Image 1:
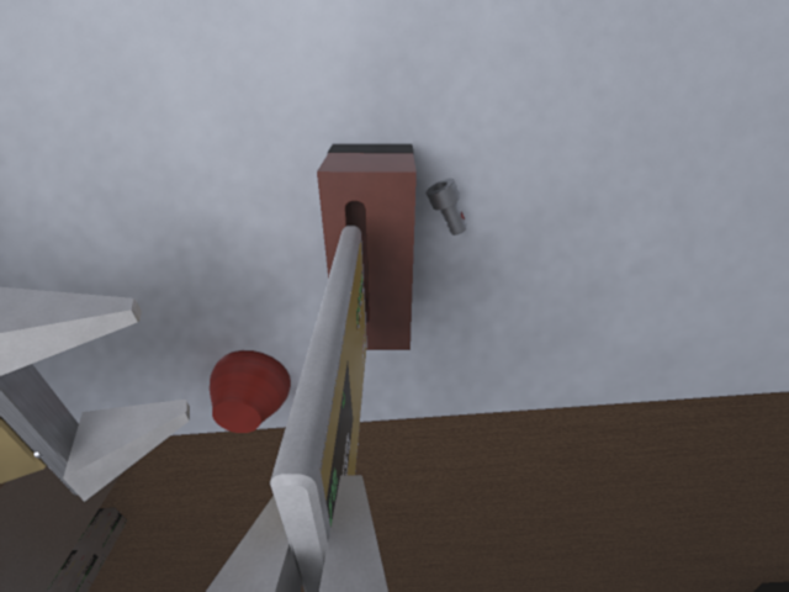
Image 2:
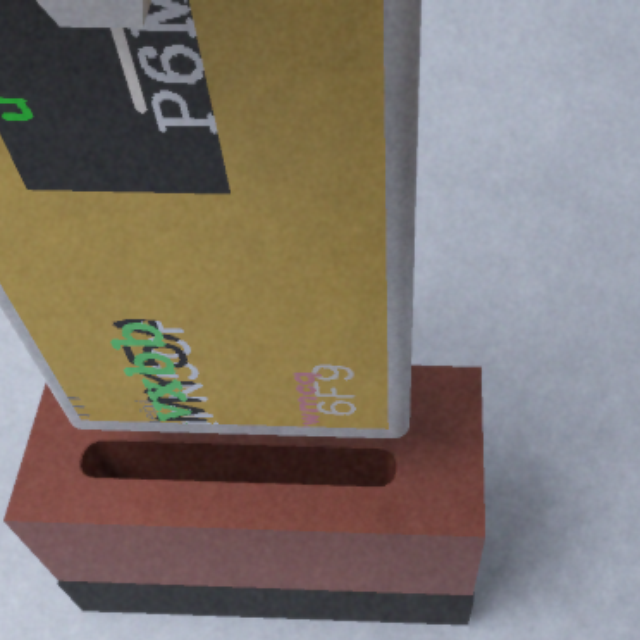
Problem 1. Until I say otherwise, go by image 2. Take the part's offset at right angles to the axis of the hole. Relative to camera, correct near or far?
Far
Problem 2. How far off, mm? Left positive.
-3 mm
